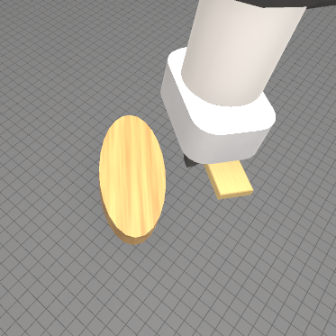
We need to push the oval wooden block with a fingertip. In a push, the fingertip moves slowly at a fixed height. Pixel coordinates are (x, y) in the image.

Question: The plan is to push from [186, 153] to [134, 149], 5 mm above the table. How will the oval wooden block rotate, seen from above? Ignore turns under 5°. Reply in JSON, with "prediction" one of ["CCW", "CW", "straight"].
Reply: {"prediction": "CCW"}
